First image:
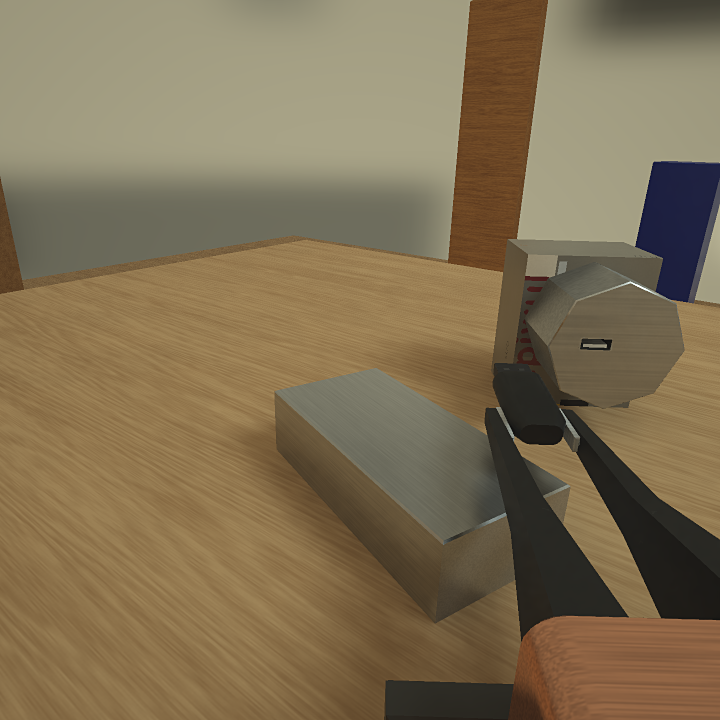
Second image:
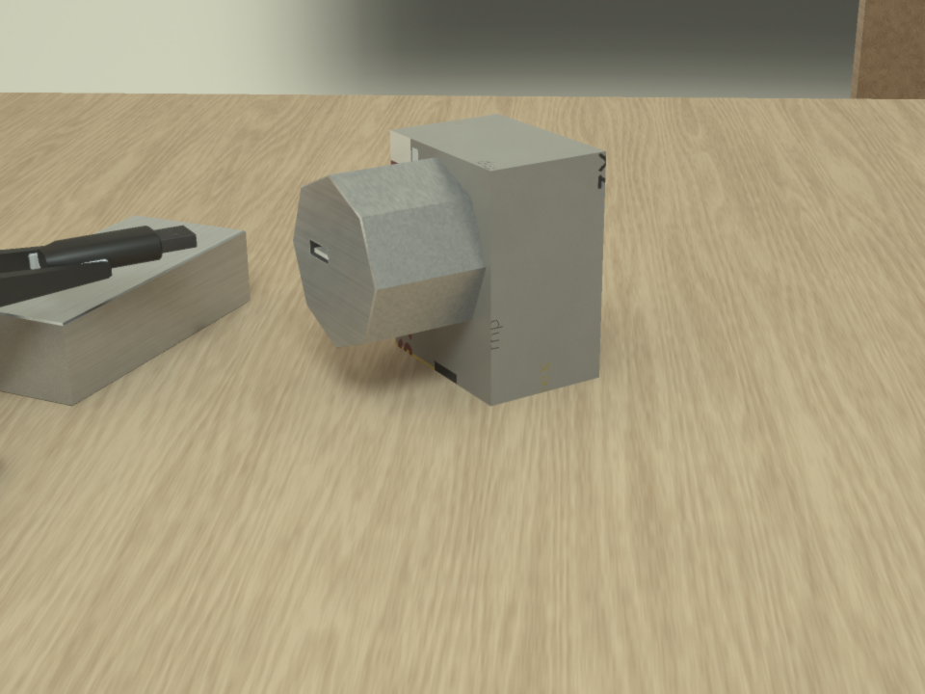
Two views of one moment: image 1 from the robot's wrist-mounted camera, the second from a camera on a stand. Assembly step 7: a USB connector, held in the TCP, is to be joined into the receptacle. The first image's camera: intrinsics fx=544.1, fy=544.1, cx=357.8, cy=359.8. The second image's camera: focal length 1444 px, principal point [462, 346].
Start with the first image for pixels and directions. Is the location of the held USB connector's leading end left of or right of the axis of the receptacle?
Left
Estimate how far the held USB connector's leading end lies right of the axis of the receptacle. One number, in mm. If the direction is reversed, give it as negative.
-40
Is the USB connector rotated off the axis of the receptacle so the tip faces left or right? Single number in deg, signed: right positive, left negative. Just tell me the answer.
2
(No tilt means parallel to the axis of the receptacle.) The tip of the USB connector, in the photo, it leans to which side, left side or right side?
right
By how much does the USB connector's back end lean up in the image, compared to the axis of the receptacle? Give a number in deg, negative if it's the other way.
-1
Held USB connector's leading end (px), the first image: [510, 368]
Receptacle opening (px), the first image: [596, 344]
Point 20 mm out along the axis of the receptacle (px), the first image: [616, 363]
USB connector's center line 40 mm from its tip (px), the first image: [535, 422]
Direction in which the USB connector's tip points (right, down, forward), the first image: [0.07, -0.38, 0.92]
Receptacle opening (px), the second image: [318, 251]
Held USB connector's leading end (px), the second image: [190, 235]
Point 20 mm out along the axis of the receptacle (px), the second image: [259, 263]
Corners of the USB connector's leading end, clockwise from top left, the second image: [183, 224], [196, 233], [197, 247], [184, 238]
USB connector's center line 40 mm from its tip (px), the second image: [66, 257]
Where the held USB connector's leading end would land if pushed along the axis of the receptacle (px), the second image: [264, 222]
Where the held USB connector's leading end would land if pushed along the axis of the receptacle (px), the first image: [495, 344]
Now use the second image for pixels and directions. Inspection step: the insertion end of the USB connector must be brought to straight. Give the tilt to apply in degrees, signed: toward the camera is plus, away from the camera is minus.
-2°
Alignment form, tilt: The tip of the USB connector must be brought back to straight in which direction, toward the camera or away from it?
The tip must be brought back 2° away from the camera.
